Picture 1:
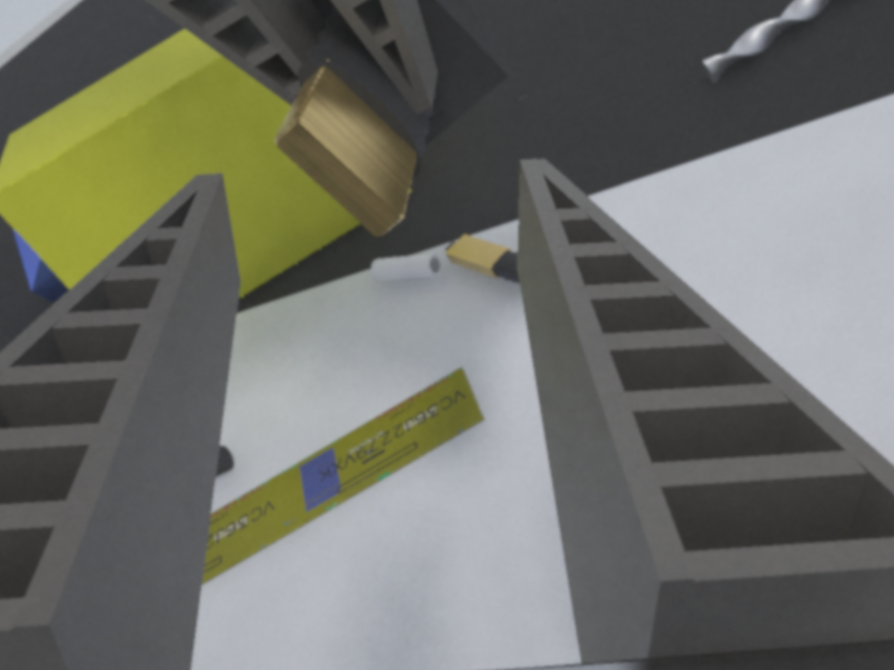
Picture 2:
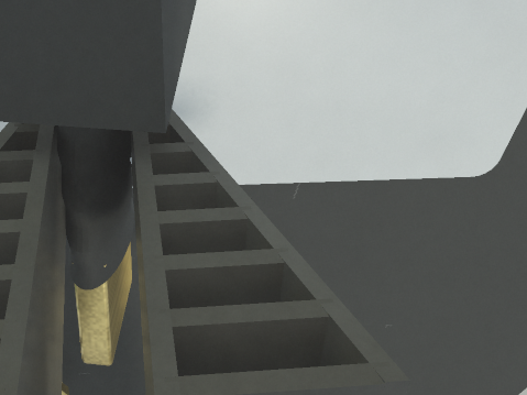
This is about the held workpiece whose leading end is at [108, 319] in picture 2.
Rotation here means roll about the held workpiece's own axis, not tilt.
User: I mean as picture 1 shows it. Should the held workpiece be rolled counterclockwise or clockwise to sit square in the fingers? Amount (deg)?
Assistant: Clockwise, 12 deg
